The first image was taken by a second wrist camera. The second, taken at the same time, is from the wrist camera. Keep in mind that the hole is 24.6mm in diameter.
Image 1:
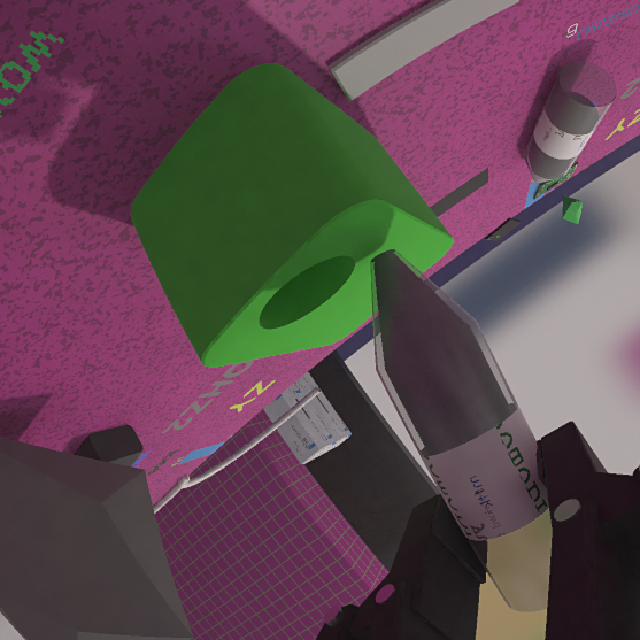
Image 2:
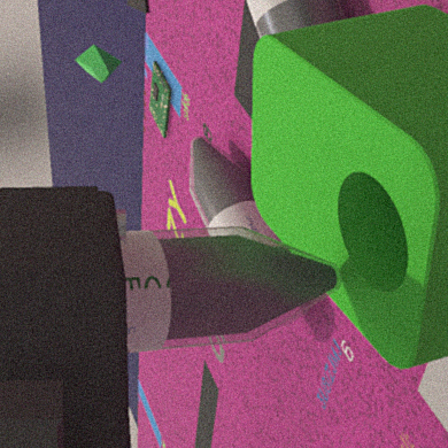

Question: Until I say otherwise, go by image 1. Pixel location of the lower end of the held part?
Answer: (382, 255)
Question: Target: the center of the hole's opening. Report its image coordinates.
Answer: (307, 293)
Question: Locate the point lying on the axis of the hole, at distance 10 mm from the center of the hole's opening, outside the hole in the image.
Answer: (332, 331)
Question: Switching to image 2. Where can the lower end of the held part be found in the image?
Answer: (333, 277)
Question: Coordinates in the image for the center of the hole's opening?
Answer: (370, 231)
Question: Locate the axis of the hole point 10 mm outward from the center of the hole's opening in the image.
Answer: (325, 243)
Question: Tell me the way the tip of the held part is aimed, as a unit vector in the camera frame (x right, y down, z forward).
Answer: [0.96, -0.03, 0.26]
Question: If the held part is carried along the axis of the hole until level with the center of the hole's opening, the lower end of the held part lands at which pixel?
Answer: (343, 274)
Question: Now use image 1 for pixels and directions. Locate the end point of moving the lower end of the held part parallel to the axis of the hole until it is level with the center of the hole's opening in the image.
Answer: (376, 247)
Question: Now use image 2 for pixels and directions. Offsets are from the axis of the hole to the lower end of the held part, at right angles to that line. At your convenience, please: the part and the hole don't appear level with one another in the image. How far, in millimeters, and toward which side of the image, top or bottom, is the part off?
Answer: Toward the bottom, 7.0 mm
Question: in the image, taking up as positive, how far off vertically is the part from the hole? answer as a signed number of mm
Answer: -7.0 mm
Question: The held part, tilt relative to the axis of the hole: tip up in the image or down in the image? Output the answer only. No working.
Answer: down
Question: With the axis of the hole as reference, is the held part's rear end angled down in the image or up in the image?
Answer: up
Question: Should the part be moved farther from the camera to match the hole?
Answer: No
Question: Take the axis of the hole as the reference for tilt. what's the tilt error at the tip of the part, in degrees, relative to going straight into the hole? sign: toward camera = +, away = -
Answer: -6°
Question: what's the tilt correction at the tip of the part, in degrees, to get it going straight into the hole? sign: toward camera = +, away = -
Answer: +6°
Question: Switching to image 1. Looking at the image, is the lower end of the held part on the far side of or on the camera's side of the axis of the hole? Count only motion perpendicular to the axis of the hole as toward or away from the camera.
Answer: far side
